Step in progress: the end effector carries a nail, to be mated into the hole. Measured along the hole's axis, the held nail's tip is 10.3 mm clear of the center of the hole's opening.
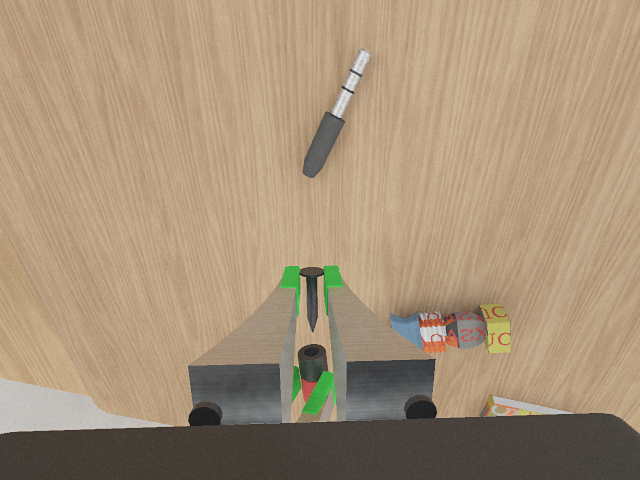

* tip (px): (312, 332)
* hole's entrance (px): (311, 351)
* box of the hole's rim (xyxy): [304, 347, 319, 356]
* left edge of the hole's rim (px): (304, 352)
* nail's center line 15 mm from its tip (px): (312, 301)
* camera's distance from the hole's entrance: 15.2 cm
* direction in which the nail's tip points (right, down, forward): [0.01, 0.97, 0.24]
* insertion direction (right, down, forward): [0.10, 0.97, 0.24]
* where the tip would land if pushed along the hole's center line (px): (315, 352)
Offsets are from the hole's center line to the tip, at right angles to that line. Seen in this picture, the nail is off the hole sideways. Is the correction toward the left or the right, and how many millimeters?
Toward the left, 1.6 mm
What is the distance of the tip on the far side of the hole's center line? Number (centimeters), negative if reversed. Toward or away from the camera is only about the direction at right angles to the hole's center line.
-0.09
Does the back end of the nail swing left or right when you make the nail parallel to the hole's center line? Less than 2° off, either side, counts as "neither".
left
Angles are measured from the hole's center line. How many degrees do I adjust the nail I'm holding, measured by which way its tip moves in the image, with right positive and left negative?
5°
